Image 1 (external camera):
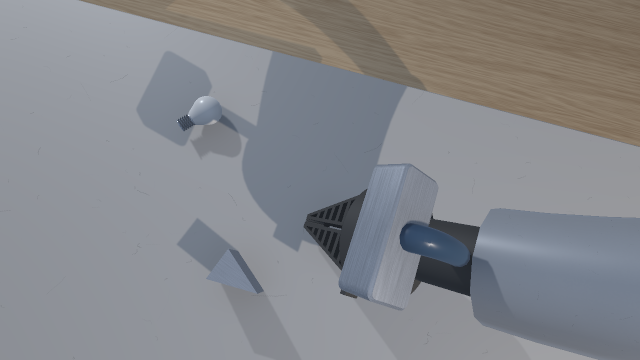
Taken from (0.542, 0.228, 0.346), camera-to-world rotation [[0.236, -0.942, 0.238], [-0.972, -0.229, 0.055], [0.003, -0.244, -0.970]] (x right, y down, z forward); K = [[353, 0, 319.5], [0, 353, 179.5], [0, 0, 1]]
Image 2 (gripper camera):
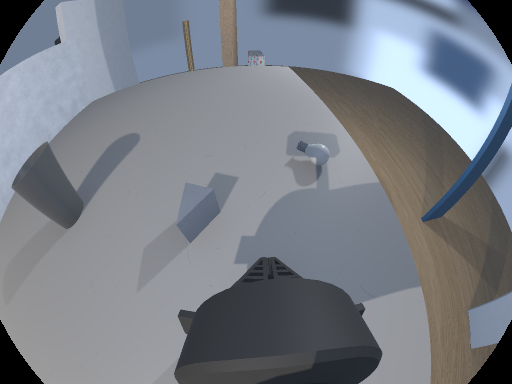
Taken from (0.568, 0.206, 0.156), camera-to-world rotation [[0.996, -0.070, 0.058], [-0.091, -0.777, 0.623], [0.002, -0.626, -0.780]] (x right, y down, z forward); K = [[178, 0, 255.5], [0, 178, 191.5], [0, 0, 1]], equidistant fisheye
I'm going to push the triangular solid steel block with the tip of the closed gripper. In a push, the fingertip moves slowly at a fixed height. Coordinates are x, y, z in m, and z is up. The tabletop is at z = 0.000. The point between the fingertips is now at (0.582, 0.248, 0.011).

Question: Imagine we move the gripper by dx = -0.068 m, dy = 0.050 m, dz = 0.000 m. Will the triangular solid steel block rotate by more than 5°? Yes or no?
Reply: Yes

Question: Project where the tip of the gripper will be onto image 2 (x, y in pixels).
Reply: (192, 215)
